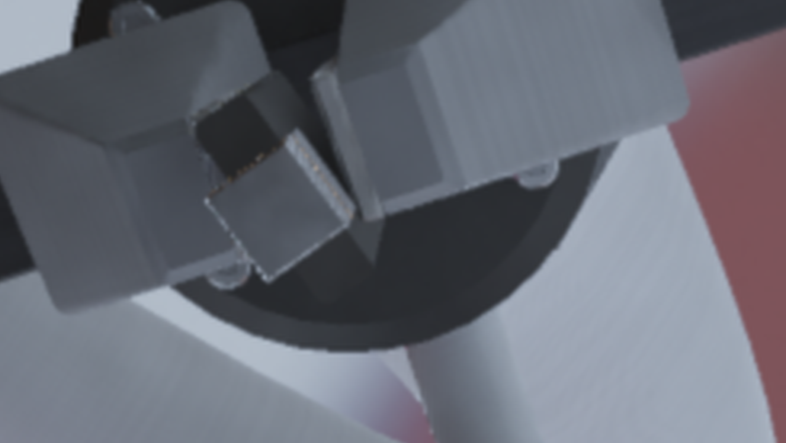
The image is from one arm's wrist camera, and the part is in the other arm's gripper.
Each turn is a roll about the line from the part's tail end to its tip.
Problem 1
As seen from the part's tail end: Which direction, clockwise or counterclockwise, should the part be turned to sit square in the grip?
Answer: counterclockwise

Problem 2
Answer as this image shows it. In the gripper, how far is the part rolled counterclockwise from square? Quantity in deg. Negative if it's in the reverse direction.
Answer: 17.0

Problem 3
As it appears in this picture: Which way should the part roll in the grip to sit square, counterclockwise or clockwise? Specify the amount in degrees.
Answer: clockwise, 17.0°

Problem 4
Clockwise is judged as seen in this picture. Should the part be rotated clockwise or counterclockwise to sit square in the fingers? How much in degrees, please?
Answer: clockwise, 17.0°

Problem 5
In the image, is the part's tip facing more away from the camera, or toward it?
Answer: toward
